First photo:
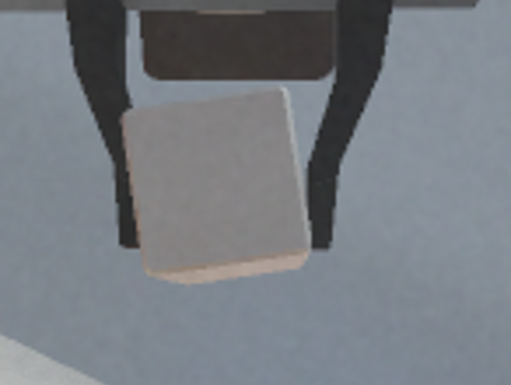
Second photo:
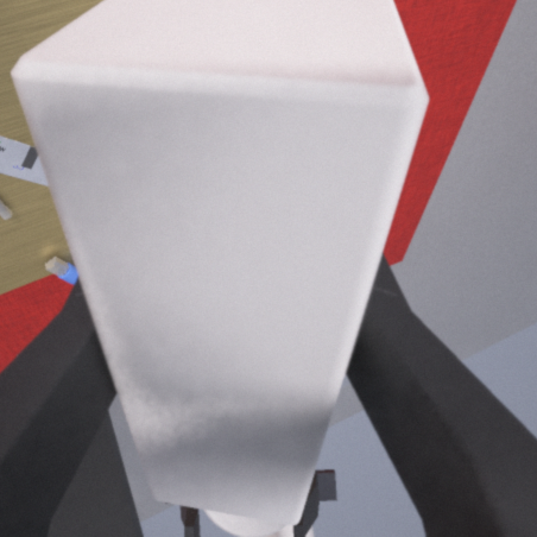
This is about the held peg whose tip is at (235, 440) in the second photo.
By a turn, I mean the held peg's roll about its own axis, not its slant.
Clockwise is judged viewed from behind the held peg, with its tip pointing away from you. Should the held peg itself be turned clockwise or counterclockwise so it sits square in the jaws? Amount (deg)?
9.3° counterclockwise
